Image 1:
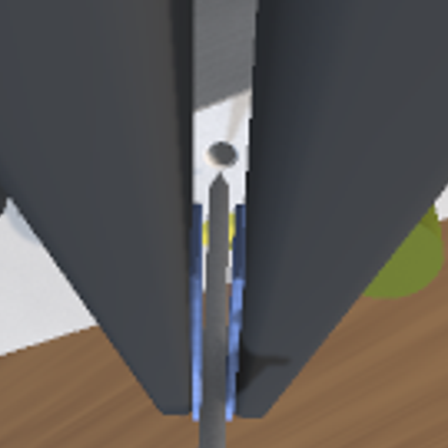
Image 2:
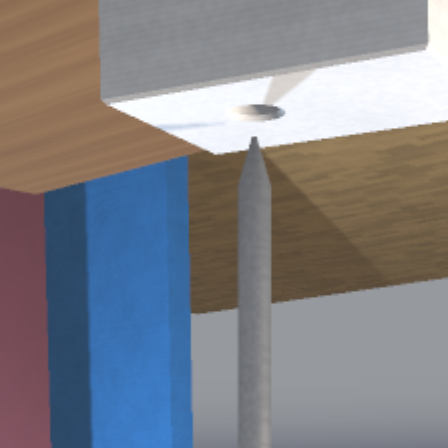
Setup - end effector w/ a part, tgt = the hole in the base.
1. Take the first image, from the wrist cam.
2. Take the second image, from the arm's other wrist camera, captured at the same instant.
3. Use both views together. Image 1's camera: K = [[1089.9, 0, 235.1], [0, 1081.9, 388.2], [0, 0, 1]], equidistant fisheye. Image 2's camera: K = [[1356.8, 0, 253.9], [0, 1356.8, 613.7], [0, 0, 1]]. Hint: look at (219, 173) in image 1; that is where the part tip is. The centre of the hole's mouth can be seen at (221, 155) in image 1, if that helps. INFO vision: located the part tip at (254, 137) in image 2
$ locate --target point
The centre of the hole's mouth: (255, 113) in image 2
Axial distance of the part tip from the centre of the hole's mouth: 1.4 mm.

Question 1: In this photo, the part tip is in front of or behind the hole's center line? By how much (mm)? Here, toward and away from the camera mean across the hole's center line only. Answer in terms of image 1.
Behind, 2.3 mm
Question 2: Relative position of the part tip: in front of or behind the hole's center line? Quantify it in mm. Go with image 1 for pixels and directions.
Behind, 2.3 mm
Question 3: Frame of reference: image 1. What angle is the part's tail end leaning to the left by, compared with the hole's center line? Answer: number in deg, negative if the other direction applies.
+1
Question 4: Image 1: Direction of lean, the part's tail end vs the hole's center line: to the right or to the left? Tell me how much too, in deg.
Left, 1°
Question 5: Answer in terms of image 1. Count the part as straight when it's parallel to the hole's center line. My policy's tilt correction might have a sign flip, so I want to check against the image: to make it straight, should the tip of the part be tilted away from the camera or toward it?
The tip should be tilted toward the camera.
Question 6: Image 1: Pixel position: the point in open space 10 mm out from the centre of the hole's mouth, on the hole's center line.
(220, 197)
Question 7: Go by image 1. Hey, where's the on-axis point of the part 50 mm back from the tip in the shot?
(212, 407)
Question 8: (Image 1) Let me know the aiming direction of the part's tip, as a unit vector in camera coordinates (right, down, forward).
[0.00, -0.68, 0.73]
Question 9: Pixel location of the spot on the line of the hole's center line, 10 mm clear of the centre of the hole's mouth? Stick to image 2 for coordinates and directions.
(257, 232)
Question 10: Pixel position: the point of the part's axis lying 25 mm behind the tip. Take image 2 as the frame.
(254, 422)
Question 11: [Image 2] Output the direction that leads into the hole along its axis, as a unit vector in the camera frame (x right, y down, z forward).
[-0.02, -1.00, -0.09]
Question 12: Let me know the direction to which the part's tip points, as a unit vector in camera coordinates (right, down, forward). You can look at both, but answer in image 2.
[0.00, -1.00, 0.01]
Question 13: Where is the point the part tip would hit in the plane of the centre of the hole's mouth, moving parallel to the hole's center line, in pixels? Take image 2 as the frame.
(254, 120)
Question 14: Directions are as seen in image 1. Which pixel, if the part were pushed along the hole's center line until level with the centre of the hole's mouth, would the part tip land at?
(219, 167)
